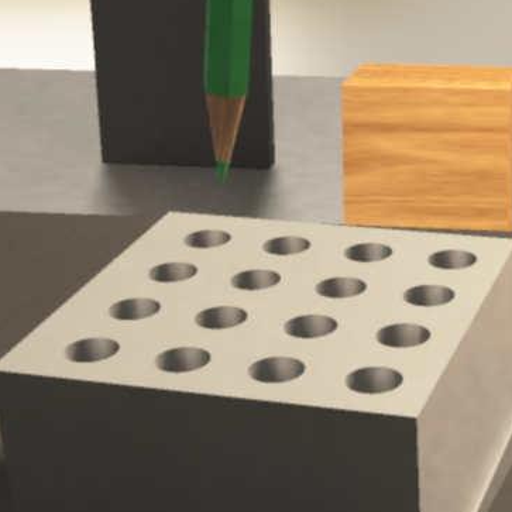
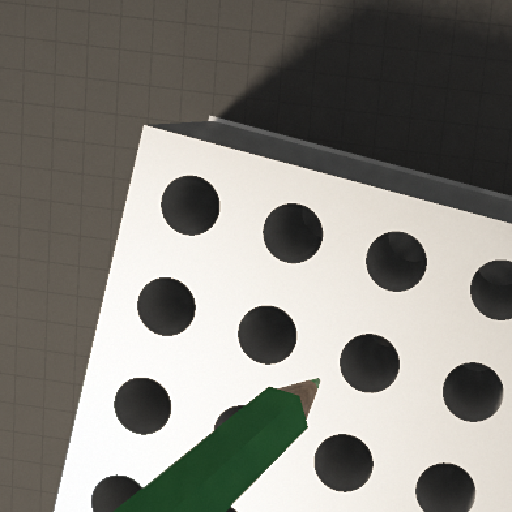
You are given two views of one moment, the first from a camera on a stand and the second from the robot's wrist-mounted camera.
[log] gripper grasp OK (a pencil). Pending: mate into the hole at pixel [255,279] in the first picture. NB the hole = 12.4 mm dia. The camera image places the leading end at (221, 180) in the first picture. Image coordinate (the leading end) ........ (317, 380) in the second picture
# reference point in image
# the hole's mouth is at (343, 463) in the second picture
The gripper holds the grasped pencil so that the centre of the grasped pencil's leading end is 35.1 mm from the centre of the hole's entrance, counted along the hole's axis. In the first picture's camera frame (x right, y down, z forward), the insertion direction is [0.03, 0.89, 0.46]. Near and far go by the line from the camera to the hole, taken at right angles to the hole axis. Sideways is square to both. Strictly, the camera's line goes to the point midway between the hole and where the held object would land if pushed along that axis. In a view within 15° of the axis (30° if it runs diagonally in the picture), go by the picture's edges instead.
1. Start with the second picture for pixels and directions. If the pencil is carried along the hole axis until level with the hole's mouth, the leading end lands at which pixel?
(349, 335)

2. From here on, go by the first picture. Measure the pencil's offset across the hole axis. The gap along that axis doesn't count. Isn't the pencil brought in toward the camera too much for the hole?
Yes

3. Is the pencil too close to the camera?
Yes.

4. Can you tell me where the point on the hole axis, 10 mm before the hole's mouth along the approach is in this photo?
(251, 241)

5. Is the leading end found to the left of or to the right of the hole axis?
left

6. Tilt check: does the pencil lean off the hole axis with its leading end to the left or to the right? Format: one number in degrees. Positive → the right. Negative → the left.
-7

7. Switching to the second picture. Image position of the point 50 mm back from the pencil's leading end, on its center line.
(193, 493)

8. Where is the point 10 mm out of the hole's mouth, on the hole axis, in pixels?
(335, 480)

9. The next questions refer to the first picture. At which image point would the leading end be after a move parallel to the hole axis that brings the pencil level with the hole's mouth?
(235, 328)

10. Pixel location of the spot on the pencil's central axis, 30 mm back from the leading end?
(227, 43)
